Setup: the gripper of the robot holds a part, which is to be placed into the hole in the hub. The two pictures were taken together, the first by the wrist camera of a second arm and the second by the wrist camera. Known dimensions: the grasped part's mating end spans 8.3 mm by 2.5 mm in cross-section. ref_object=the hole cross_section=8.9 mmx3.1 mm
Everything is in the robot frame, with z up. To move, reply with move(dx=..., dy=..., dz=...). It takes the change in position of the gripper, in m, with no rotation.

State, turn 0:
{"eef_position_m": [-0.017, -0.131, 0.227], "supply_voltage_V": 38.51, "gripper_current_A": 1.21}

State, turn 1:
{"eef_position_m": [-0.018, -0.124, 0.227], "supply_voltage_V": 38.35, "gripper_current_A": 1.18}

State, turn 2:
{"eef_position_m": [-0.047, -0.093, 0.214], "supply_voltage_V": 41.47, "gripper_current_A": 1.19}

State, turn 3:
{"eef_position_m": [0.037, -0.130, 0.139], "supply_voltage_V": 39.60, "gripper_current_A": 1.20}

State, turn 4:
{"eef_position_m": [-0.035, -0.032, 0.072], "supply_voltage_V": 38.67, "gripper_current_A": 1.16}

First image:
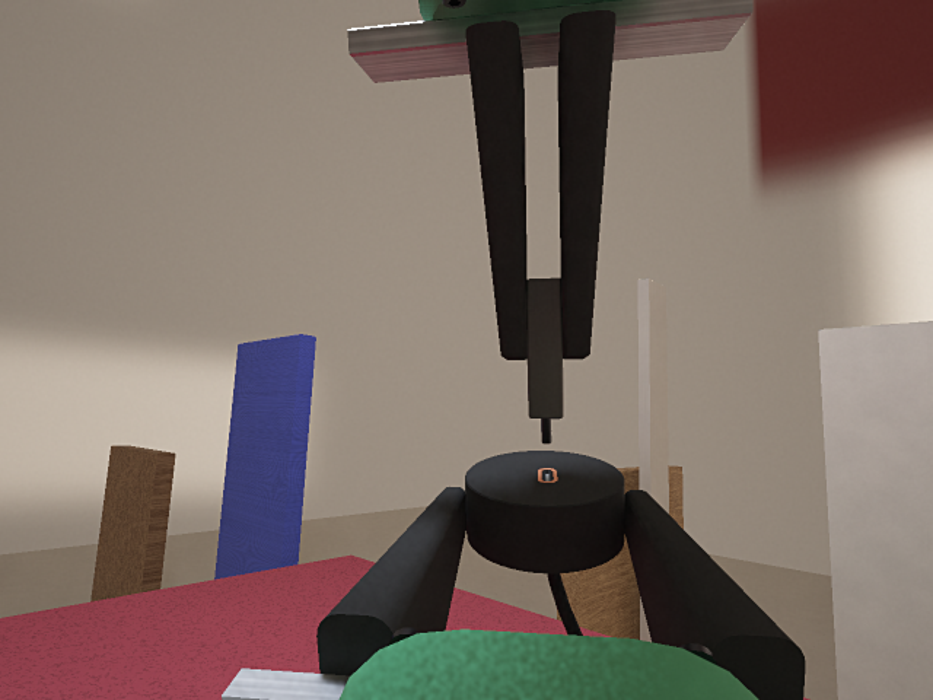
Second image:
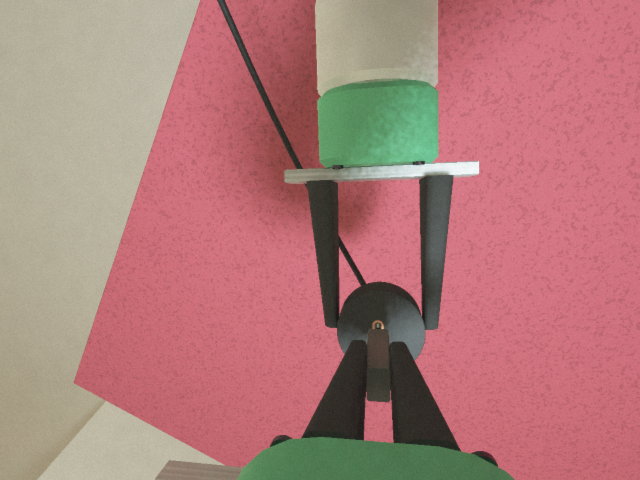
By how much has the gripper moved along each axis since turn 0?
[-0.018, 0.099, -0.155]
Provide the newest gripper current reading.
1.16 A
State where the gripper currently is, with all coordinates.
[-0.035, -0.032, 0.072]
